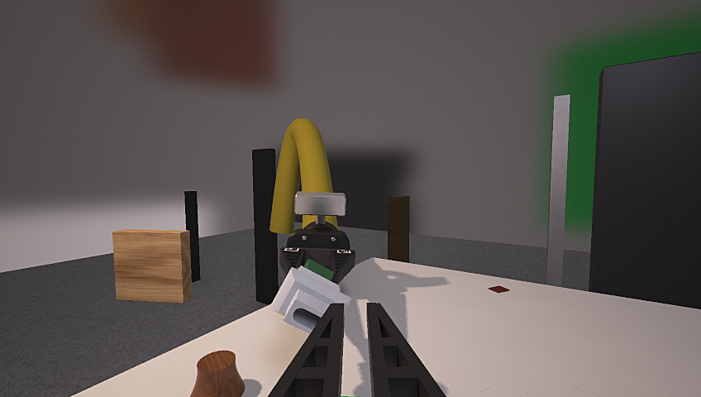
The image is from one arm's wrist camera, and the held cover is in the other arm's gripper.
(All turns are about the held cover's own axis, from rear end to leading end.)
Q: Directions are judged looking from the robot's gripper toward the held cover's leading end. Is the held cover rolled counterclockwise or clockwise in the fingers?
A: counterclockwise
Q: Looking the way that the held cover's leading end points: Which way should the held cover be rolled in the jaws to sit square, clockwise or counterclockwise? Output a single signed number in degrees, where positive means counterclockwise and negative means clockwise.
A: -25.7
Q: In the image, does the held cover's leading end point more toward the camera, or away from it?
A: toward
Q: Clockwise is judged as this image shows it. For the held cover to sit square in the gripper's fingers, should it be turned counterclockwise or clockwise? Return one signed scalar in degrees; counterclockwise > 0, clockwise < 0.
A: 25.7
